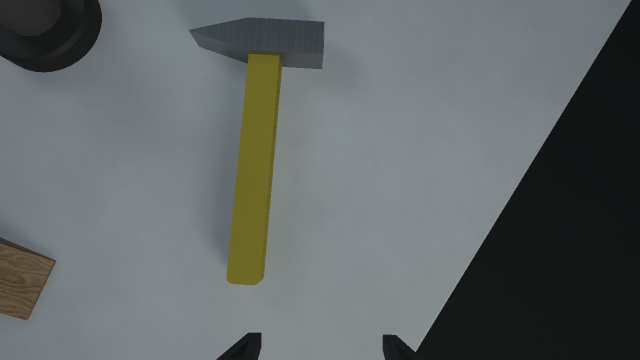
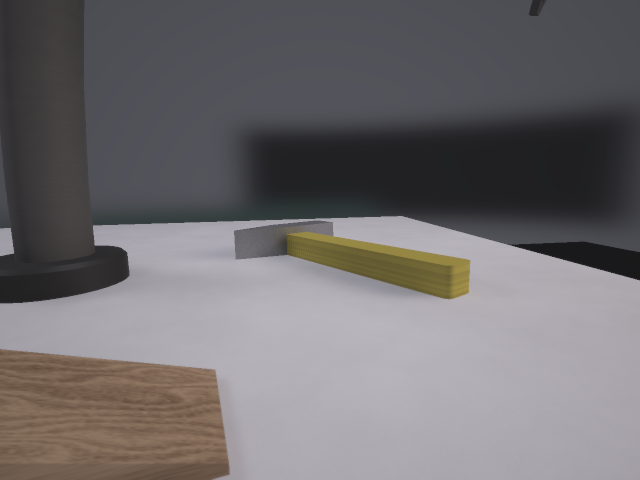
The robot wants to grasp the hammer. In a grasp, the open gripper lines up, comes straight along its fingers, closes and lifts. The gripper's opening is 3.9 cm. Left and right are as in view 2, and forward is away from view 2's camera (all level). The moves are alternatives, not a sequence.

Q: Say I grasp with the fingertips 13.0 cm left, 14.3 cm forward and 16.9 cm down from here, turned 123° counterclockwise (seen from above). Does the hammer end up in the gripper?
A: No

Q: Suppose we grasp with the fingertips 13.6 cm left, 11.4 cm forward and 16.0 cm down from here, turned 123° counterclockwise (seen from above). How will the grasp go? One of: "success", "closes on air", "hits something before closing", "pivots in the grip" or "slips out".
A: hits something before closing

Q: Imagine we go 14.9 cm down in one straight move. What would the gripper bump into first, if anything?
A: Nothing
